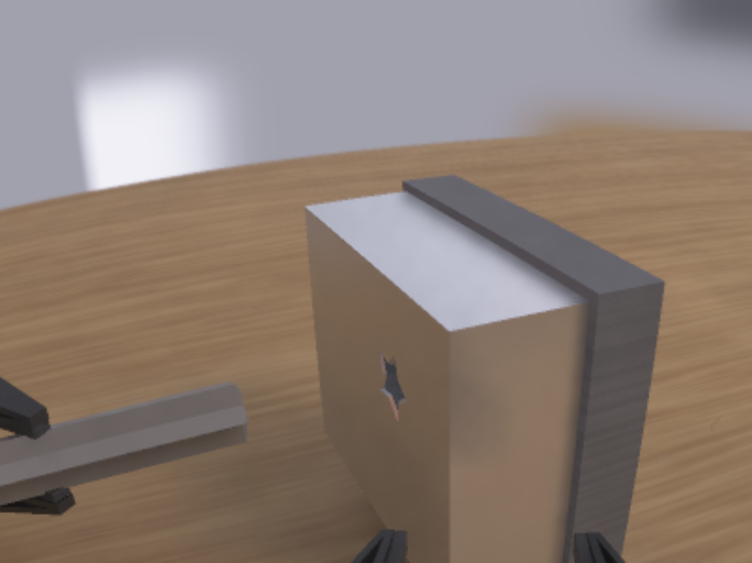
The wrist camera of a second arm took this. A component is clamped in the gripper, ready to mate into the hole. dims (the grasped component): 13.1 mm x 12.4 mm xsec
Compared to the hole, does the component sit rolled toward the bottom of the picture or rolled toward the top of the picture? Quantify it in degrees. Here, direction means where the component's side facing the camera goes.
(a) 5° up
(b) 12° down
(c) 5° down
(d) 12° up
a

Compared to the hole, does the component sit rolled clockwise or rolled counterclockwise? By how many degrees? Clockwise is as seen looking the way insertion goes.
5° counterclockwise
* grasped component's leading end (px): x=242, y=408
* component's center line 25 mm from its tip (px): x=122, y=438
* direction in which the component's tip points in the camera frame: [0.89, -0.23, 0.40]

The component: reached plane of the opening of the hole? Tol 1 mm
no
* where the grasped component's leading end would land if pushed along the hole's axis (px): x=390, y=372
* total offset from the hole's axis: 0.003 m
